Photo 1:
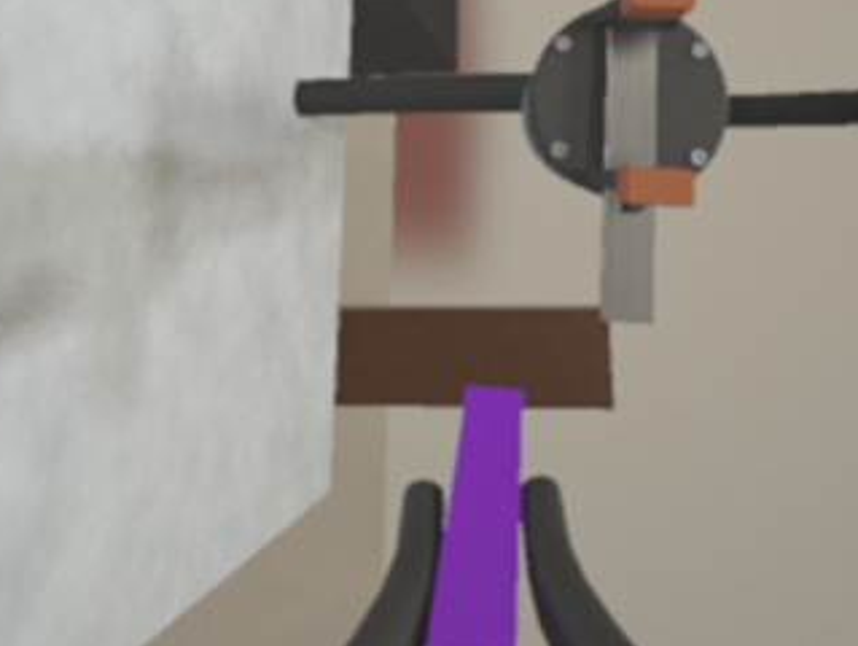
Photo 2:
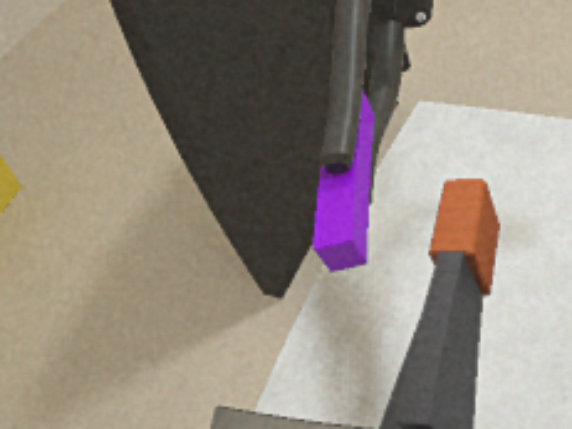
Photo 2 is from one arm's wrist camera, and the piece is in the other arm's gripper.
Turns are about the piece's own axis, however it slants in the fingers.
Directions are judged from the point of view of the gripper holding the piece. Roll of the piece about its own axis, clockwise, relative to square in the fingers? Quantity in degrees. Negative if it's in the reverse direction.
4
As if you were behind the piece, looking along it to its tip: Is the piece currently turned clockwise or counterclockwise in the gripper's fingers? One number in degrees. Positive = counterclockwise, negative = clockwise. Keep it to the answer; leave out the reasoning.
-4
